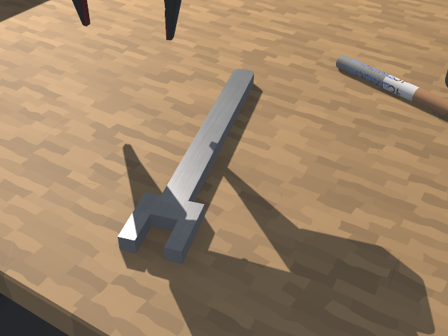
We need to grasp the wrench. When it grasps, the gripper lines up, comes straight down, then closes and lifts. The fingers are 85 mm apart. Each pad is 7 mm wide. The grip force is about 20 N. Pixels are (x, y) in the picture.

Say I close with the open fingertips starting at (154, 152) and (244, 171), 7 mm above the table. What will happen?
It's held firmly, and lifts cleanly.
